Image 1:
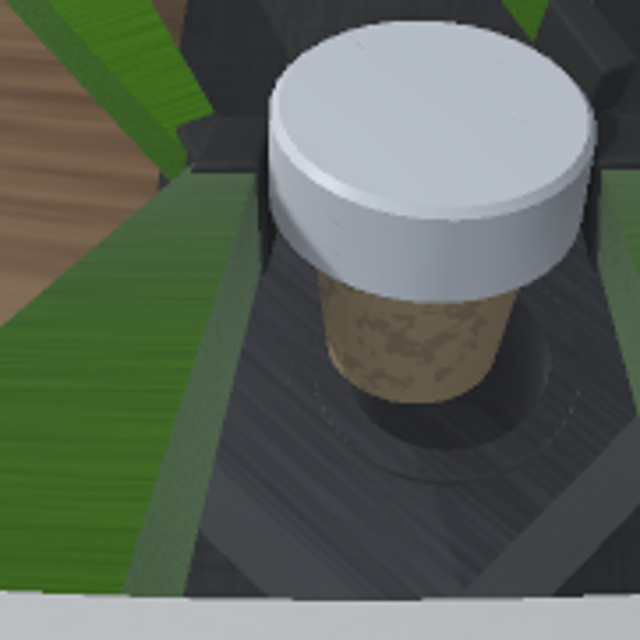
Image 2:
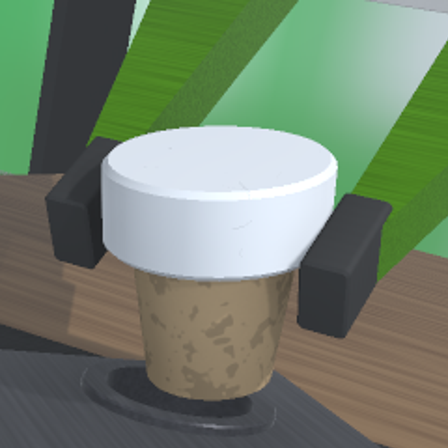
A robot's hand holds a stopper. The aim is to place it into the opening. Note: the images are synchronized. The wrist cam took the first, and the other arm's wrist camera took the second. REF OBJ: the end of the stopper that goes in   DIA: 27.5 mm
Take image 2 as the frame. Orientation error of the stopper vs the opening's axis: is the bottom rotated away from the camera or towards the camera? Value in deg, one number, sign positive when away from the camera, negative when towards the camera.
11
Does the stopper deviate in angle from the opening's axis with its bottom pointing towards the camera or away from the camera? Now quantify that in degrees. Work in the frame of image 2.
11° away
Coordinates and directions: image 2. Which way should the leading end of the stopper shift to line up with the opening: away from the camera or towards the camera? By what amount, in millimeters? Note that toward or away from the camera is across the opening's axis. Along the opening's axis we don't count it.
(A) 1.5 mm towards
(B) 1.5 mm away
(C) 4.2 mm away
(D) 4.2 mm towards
B
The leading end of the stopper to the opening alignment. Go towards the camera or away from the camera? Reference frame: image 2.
Away
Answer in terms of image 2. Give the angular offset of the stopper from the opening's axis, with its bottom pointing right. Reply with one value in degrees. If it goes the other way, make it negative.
9
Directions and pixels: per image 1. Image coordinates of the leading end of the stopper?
x=411, y=341
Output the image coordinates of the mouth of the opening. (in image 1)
x=447, y=358
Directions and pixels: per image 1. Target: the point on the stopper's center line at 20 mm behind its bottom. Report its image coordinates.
x=422, y=229
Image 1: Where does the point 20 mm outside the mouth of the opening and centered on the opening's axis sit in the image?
x=447, y=279
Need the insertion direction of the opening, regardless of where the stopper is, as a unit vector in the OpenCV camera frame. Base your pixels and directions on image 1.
[-0.01, 0.64, 0.77]
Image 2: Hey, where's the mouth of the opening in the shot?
x=179, y=390
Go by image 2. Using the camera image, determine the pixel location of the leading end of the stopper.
x=208, y=371
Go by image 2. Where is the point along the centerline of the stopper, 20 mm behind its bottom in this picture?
x=213, y=267
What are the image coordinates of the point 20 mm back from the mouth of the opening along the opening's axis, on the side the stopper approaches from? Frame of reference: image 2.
x=202, y=285
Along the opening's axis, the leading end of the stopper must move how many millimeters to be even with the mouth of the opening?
5.1 mm
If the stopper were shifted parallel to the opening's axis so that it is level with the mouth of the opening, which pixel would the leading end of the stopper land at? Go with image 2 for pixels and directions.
x=202, y=397
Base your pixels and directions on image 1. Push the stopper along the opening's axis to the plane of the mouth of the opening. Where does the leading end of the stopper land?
x=412, y=360
